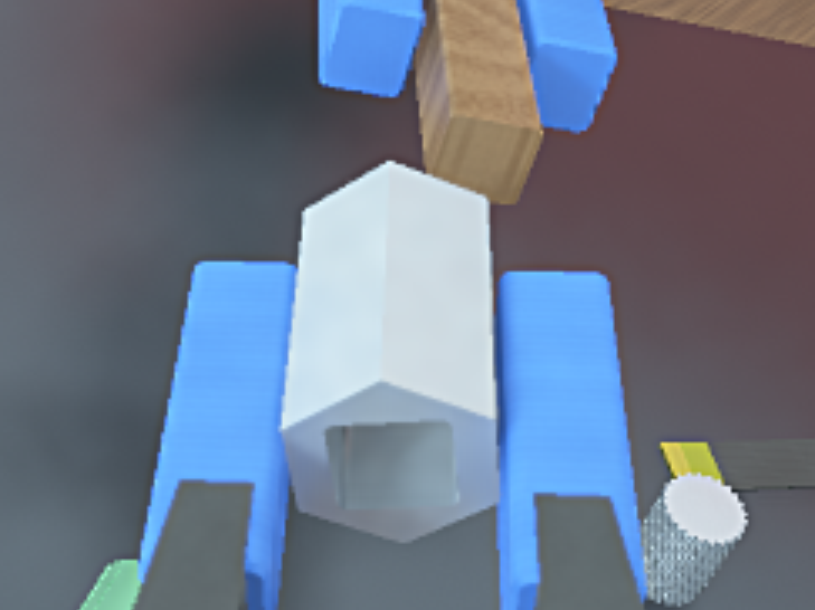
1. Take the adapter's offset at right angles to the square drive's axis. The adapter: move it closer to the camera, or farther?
Farther

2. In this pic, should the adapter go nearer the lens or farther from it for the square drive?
Farther

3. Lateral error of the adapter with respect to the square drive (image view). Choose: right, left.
Left

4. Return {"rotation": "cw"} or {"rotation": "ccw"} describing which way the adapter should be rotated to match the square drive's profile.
{"rotation": "cw"}

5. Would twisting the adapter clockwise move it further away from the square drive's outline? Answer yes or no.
No

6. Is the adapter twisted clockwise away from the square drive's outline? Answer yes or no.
No

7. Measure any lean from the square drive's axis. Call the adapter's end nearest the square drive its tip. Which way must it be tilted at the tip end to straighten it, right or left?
left
